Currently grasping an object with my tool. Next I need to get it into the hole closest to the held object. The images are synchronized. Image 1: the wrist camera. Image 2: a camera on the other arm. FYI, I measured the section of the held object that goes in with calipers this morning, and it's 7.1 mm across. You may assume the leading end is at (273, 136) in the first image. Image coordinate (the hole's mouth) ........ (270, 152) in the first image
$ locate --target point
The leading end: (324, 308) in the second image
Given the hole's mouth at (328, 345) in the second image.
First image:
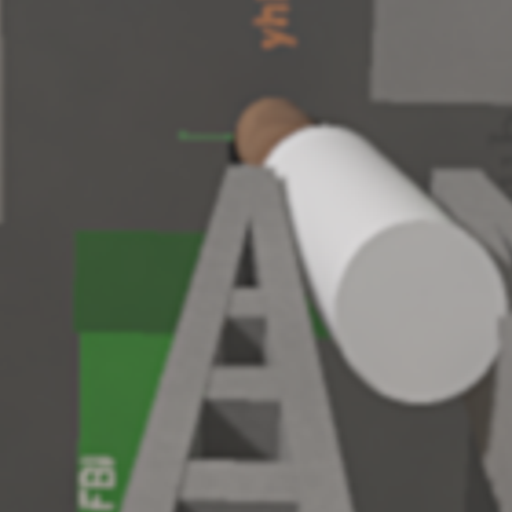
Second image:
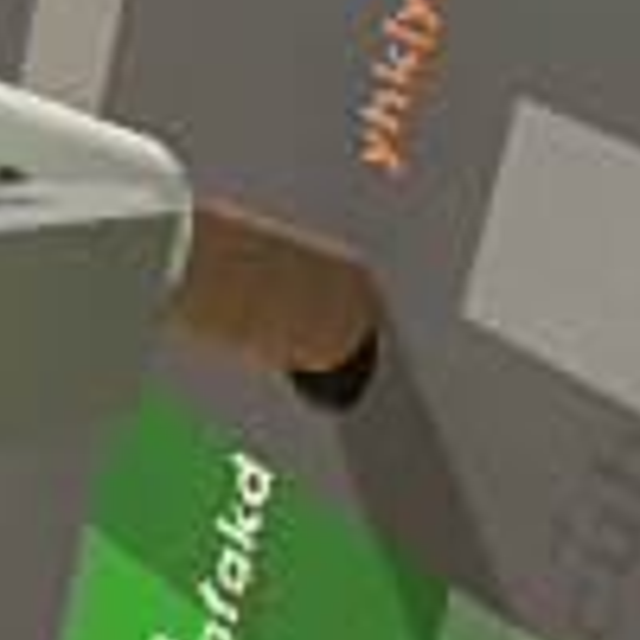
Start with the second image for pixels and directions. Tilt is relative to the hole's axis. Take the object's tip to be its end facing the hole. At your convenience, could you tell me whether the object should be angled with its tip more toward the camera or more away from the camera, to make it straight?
Toward

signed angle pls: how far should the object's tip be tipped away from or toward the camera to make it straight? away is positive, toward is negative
-12°

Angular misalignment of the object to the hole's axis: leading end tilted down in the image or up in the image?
Down

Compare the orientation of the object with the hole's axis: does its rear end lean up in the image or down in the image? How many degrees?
12° up

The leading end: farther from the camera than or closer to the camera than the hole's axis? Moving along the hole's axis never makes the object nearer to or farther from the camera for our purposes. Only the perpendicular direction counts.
Closer
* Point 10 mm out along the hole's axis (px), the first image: (283, 216)
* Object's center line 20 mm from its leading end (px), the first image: (331, 204)
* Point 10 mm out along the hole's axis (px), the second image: (188, 352)
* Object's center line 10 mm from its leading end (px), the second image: (210, 272)
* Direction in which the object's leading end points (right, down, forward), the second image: [0.71, 0.16, 0.69]
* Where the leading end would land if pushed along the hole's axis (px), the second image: (340, 308)
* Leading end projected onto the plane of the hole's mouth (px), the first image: (272, 130)

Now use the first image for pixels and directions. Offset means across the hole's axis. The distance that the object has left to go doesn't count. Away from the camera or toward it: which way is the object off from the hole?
toward
